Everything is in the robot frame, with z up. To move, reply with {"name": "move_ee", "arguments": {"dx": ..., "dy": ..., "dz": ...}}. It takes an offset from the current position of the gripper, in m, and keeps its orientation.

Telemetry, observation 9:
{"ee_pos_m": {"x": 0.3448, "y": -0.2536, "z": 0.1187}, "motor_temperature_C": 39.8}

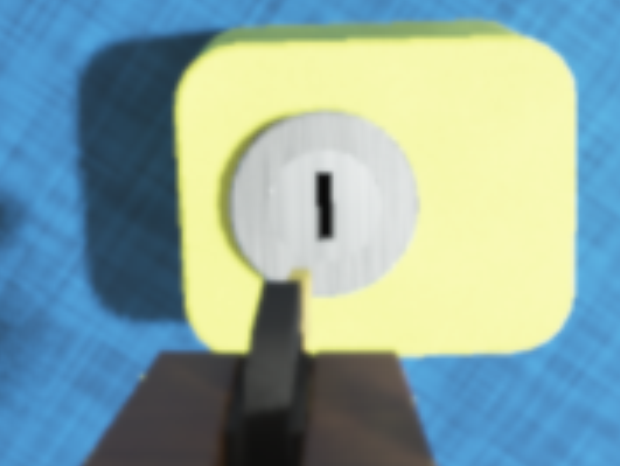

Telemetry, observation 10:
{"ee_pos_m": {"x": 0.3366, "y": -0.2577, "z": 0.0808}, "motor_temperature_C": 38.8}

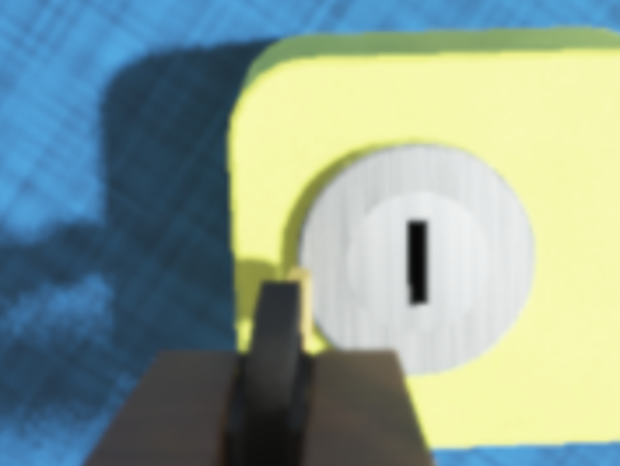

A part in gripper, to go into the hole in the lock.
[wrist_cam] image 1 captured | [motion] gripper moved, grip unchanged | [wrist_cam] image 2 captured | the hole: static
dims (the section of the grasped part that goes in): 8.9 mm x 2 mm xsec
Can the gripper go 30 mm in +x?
{"name": "move_ee", "arguments": {"dx": 0.0300, "dy": 0.0000, "dz": 0.0000}}
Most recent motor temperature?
38.8 C
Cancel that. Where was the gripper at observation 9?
{"x": 0.3448, "y": -0.2536, "z": 0.1187}
